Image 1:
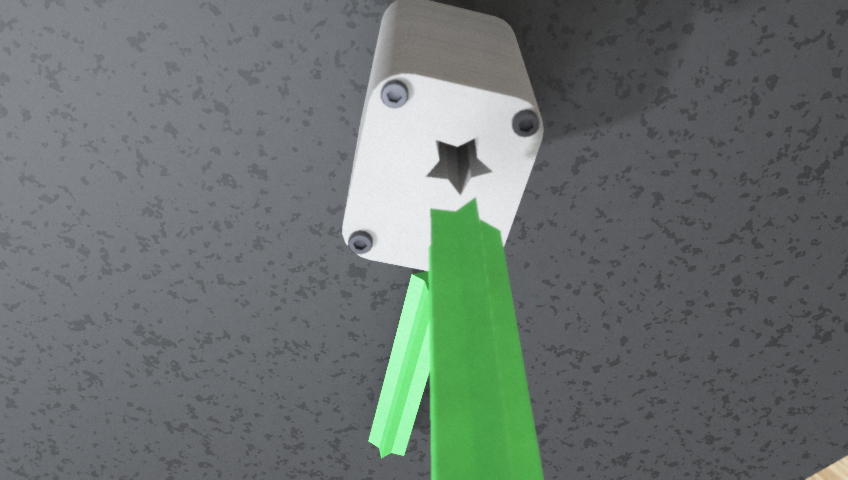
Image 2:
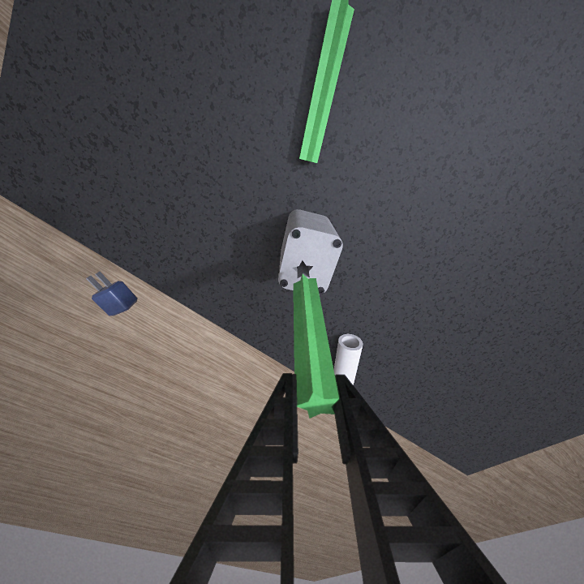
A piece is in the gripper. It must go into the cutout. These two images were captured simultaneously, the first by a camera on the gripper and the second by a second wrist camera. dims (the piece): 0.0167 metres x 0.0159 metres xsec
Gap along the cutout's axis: 27.1 mm
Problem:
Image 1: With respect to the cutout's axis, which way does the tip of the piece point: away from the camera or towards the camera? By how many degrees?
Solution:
1° away
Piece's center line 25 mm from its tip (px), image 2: (307, 304)
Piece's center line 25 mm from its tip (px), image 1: (466, 296)
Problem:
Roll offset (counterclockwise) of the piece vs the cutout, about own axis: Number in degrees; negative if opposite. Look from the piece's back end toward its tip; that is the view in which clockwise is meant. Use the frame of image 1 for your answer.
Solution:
11
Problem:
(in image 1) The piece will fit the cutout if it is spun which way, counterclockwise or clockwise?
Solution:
clockwise
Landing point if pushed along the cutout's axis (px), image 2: (303, 268)
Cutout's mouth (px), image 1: (458, 164)
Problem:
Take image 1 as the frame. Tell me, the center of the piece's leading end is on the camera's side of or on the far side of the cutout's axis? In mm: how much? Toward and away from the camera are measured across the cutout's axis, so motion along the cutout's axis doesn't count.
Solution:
1.9 mm to the far side
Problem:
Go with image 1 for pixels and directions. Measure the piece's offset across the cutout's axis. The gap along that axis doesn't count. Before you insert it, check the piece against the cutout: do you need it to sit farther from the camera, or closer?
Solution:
Closer
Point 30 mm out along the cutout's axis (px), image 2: (305, 288)
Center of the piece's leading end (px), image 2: (305, 284)
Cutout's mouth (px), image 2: (302, 270)
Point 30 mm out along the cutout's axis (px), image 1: (463, 228)
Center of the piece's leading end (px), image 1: (461, 229)
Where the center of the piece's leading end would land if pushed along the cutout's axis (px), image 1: (456, 171)
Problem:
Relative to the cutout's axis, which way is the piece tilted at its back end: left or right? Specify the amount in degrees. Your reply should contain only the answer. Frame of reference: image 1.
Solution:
0°
